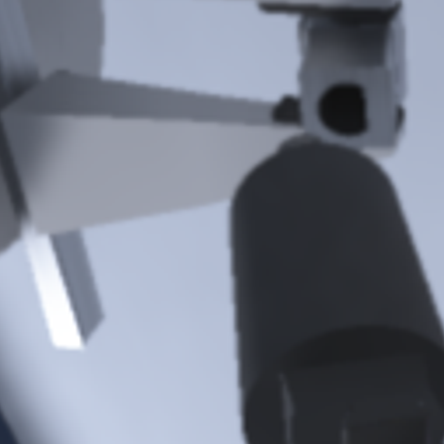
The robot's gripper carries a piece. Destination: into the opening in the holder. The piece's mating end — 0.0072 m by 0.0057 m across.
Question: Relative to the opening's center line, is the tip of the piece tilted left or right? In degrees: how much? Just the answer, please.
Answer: 11 degrees left
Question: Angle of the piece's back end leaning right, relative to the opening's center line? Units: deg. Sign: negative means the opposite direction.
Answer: +11
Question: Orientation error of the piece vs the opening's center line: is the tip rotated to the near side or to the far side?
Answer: far side
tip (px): (303, 159)
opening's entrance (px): (347, 110)
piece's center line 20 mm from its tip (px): (324, 258)
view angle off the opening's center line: 28 degrees
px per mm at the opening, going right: 7.7
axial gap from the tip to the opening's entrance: 0.014 m
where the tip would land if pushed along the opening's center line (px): (314, 103)
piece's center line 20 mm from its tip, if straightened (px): (285, 262)
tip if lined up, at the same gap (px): (341, 166)
